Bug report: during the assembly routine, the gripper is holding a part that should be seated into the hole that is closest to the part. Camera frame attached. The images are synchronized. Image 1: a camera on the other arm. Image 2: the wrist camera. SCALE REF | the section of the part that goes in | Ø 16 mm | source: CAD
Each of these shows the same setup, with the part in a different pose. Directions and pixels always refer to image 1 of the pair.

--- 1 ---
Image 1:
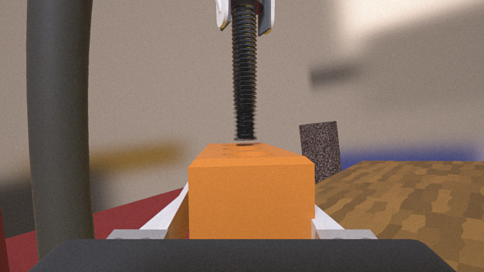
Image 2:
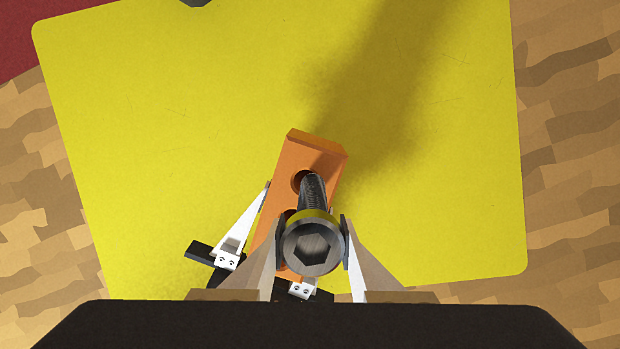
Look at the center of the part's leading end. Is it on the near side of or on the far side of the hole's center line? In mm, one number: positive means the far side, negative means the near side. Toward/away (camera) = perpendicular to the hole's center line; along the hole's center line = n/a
1.4
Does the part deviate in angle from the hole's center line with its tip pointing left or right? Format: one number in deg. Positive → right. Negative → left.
0
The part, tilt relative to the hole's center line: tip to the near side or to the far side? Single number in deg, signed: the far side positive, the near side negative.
1
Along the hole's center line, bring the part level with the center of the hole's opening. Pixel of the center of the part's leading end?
(245,144)
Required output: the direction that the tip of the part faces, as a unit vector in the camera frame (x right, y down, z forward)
[0.01, 1.00, 0.04]
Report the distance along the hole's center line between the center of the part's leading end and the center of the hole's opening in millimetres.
3.1 mm

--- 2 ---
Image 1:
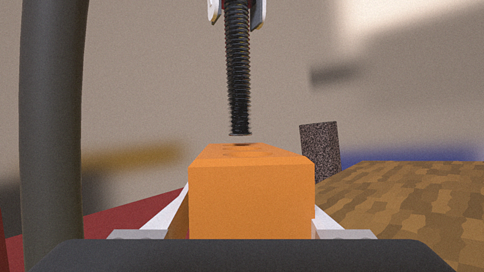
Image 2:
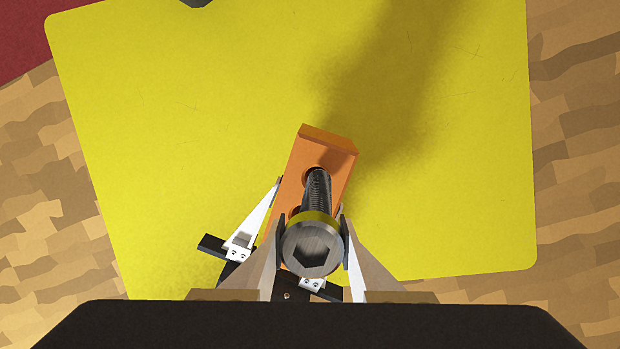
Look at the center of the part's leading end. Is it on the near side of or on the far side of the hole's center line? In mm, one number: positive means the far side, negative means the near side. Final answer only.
1.5
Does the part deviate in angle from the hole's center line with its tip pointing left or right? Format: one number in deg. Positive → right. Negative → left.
1
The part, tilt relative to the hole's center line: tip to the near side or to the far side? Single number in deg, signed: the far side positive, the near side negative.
2
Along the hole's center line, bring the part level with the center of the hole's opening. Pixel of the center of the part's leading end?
(240,144)
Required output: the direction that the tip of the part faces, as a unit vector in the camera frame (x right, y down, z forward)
[0.03, 1.00, 0.06]
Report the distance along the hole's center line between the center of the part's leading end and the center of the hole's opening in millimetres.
6.1 mm

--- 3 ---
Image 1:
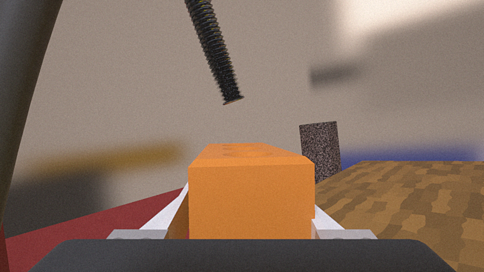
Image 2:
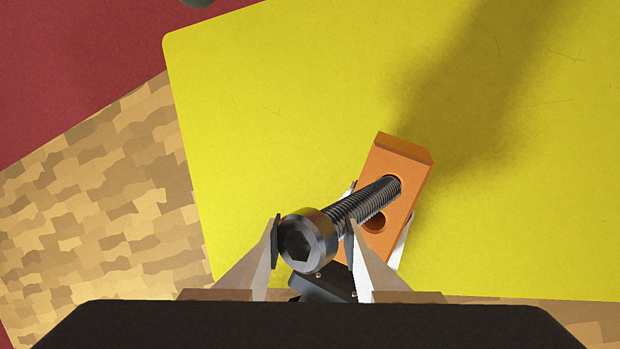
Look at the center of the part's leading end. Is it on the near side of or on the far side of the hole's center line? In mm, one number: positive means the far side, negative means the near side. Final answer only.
6.5
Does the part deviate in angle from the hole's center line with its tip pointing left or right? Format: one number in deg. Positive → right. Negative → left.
19
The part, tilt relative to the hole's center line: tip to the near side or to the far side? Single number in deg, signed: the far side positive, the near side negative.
8
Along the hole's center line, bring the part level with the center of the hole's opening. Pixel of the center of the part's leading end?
(234,144)
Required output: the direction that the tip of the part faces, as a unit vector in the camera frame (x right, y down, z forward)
[0.34, 0.93, 0.17]
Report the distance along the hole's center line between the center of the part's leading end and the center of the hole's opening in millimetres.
28.1 mm

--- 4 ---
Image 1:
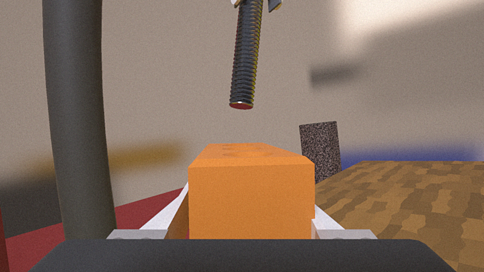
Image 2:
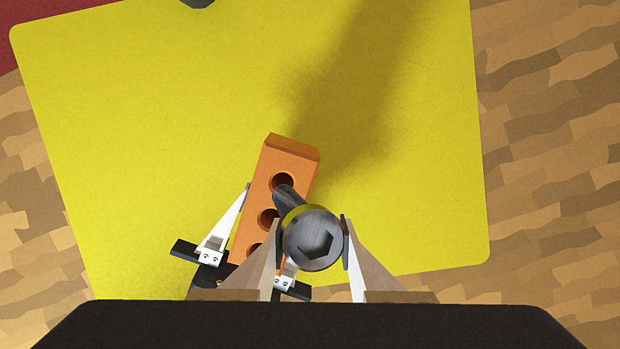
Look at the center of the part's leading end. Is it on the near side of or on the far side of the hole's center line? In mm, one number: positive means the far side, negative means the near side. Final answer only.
-0.7
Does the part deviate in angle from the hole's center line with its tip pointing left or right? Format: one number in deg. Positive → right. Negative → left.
-6
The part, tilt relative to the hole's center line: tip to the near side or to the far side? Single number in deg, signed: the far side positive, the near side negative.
-9
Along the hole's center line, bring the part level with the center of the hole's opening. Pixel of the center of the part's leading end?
(241,145)
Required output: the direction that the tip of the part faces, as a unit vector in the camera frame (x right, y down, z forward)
[-0.10, 0.99, -0.14]
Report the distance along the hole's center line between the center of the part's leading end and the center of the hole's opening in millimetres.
24.1 mm

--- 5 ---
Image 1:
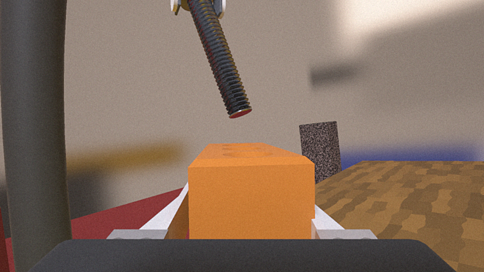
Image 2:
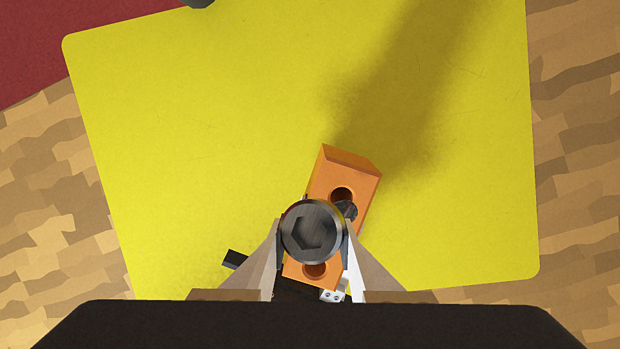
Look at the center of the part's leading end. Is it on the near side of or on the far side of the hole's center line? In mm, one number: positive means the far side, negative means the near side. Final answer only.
-1.9
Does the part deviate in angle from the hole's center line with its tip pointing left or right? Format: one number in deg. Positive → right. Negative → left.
19
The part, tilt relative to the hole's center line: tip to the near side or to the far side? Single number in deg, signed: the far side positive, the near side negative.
-8
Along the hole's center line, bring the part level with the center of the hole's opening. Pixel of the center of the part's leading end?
(241,145)
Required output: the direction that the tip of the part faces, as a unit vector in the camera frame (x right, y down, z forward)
[0.34, 0.93, -0.10]
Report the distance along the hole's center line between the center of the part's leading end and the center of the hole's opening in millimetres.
19.3 mm
